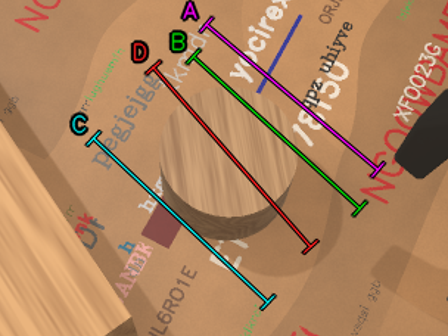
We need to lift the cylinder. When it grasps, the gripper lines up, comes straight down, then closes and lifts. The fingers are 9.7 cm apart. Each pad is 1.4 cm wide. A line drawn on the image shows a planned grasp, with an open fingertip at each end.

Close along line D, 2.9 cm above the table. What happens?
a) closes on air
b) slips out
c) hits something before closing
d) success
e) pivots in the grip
d
